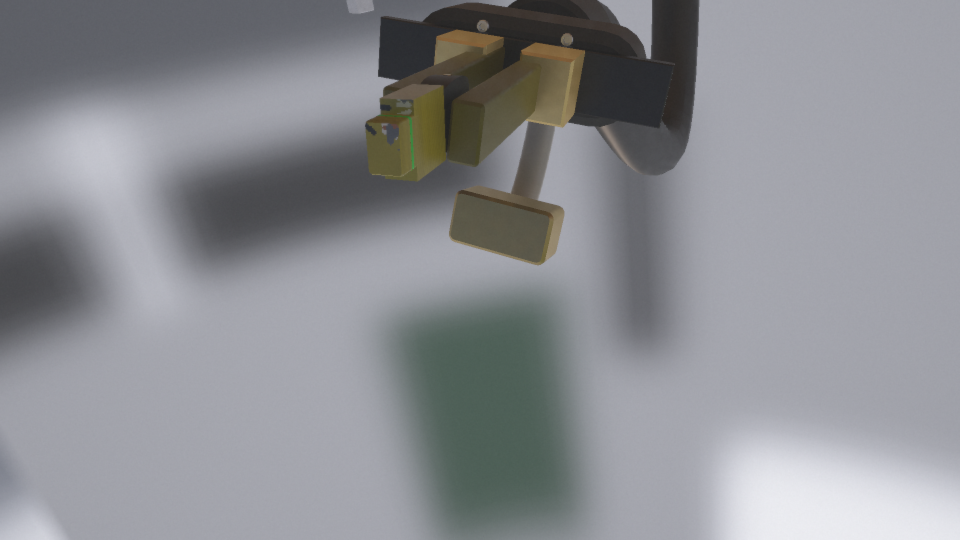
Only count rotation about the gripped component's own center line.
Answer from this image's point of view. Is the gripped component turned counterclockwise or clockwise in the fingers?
Counterclockwise
